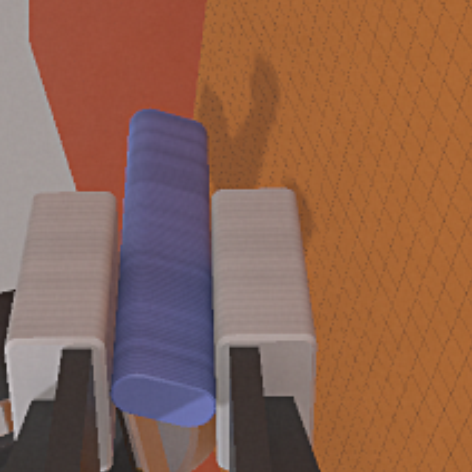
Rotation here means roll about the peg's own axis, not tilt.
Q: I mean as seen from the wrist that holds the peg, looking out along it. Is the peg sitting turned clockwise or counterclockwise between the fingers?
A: clockwise

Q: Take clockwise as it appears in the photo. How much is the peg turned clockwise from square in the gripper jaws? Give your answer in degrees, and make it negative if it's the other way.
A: 19
